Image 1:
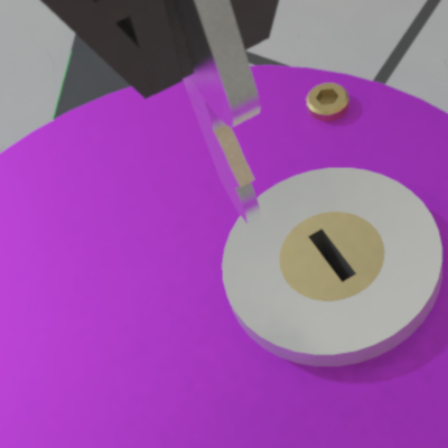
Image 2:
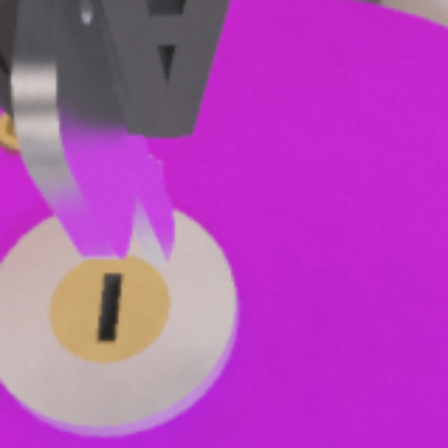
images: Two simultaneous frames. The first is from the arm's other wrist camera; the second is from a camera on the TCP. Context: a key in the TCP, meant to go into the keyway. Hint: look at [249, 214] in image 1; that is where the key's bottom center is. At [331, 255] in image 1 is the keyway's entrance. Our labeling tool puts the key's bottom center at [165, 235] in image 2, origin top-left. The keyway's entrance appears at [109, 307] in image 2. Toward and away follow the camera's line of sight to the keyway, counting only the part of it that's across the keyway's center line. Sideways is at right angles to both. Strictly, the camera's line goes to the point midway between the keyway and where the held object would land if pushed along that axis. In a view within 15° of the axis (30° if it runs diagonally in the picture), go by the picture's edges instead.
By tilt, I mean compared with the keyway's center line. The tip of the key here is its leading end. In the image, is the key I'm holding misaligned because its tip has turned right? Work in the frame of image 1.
Yes
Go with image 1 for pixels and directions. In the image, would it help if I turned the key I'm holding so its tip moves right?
No
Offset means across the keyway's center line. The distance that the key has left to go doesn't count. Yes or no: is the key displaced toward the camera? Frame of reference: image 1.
Yes
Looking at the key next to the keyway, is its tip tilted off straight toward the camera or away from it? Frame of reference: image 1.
Its tip is tilted off toward the camera.
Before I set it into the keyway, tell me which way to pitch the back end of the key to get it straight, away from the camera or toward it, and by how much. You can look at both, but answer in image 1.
Toward the camera by 6.0°
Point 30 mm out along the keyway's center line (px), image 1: [303, 117]
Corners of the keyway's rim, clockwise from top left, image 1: [307, 236], [322, 228], [356, 274], [342, 282]
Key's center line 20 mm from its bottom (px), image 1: [207, 97]
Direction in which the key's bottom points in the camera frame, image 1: [0.11, 0.66, 0.75]
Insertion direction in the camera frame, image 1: [0.05, 0.59, 0.81]
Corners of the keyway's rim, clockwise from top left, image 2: [104, 273], [123, 273], [115, 342], [96, 342]
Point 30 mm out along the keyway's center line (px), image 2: [52, 182]
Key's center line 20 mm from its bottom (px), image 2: [132, 155]
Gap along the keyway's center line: 18.4 mm
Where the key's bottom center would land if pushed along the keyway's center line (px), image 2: [187, 305]
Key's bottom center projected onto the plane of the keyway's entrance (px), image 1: [273, 290]
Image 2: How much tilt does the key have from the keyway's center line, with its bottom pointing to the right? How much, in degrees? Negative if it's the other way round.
2.5
